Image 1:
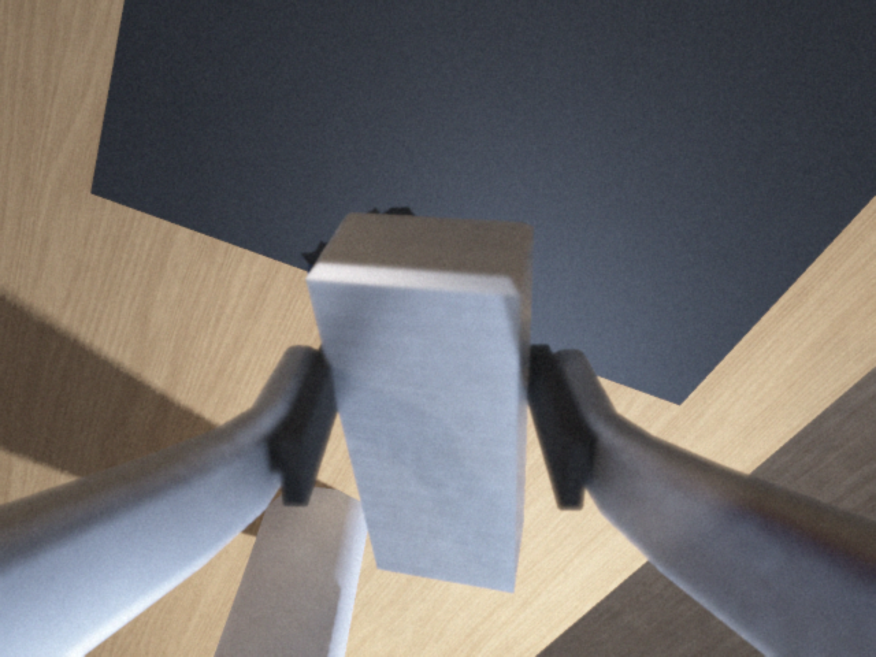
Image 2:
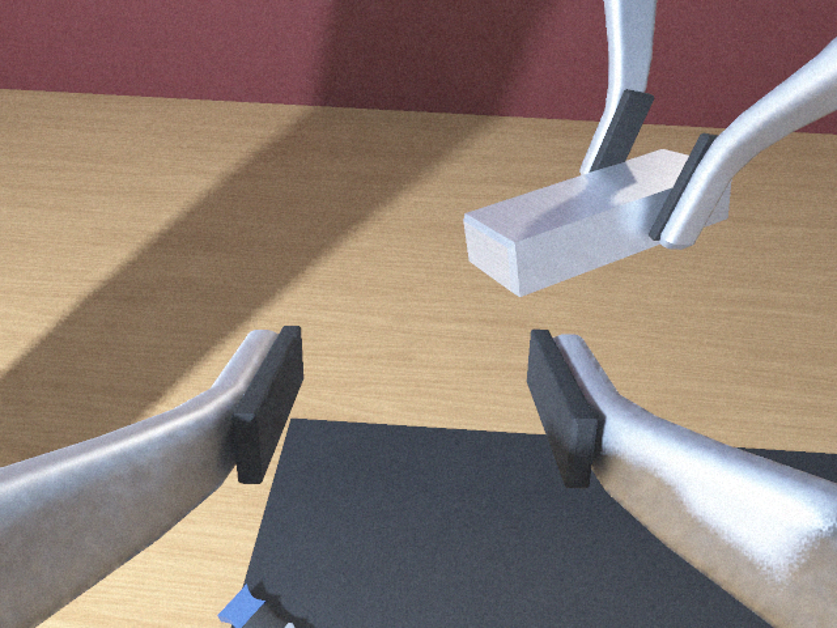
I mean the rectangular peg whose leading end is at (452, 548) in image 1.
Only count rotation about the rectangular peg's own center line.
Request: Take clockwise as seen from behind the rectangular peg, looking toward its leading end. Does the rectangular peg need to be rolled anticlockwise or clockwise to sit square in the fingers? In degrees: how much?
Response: 12.3° anticlockwise
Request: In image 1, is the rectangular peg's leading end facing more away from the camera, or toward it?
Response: Away
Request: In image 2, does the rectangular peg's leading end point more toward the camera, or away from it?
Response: Toward
